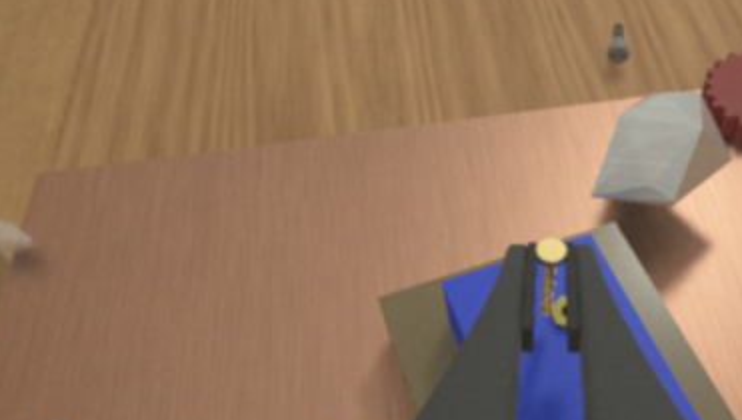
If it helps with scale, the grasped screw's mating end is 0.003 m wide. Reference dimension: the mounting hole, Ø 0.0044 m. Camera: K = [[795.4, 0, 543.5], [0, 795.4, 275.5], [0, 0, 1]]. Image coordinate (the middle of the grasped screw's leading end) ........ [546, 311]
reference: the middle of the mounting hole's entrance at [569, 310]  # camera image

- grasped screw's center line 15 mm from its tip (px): [549, 277]
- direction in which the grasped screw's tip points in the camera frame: [-0.04, 0.60, 0.80]
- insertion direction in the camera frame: [0.00, 0.60, 0.80]
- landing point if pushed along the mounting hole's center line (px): [546, 320]

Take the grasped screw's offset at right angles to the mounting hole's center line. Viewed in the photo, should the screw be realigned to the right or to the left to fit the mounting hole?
Right

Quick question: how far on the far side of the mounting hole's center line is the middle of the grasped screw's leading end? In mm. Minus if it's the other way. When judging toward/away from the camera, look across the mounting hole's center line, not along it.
-3.3

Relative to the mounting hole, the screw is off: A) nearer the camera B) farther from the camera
A

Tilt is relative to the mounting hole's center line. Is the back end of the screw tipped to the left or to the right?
right

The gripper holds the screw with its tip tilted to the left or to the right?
The tip is tilted to the left.
